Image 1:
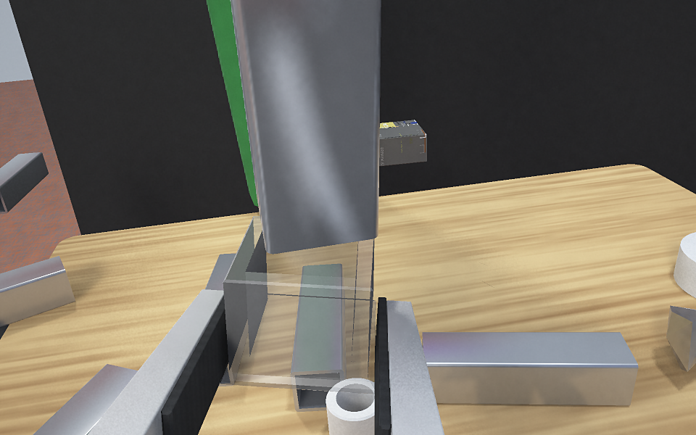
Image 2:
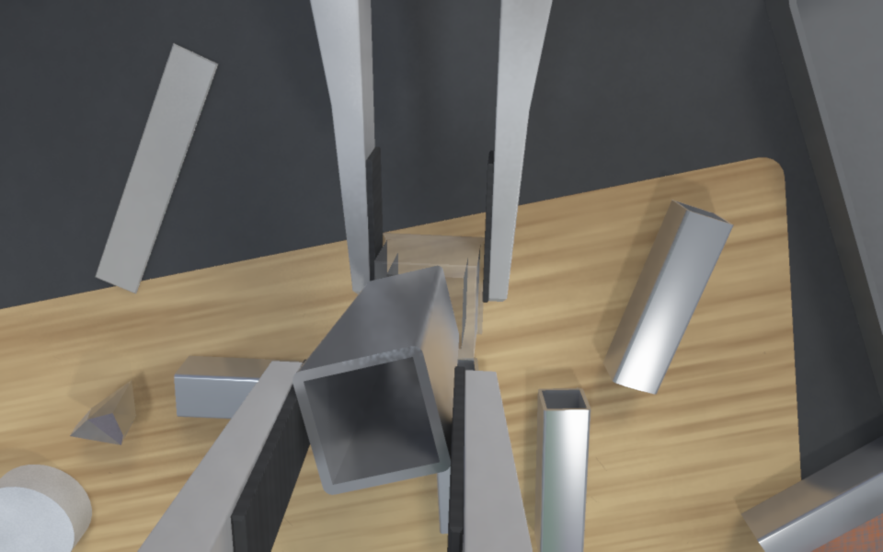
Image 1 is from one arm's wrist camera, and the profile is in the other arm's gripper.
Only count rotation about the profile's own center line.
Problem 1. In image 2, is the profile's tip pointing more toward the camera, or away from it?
away
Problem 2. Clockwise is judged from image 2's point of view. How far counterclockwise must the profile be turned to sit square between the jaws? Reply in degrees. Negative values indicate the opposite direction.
-16
